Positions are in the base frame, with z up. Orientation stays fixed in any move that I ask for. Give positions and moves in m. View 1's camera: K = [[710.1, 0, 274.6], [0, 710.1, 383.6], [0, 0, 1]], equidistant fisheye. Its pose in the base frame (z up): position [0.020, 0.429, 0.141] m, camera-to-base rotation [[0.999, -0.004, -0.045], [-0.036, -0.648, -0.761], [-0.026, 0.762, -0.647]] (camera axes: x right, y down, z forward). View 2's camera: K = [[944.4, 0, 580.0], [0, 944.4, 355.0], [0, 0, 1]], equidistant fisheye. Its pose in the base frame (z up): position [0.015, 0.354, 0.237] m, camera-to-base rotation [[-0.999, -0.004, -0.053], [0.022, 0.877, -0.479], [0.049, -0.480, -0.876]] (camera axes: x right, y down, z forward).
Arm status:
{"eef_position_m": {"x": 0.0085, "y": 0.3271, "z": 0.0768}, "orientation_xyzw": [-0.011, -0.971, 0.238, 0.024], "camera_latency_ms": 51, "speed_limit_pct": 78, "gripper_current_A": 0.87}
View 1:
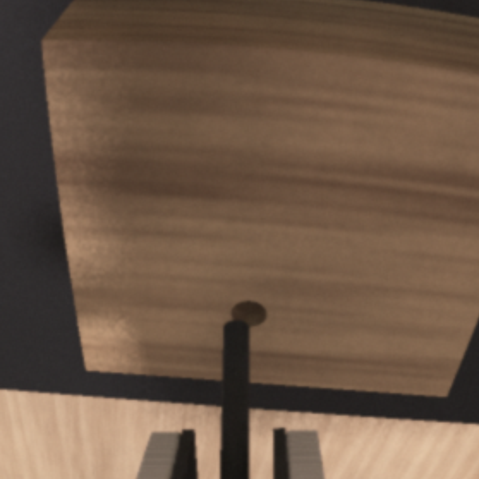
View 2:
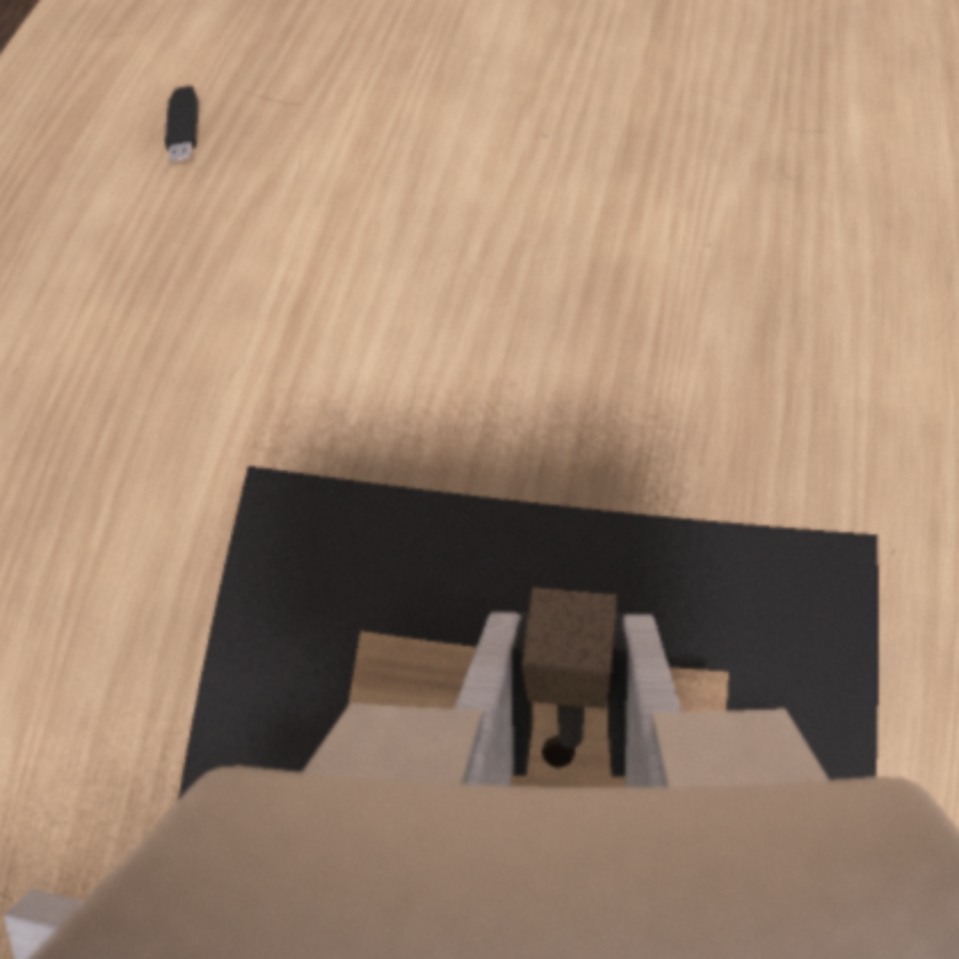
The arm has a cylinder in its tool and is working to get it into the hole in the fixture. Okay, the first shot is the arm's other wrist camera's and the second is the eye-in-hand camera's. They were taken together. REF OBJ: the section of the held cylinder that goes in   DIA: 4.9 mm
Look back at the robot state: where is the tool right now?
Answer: {"x": 0.0085, "y": 0.3271, "z": 0.0768}
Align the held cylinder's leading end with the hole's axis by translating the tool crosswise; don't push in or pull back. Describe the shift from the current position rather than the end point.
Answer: {"x": 0.0025, "y": 0.0030, "z": 0.0000}
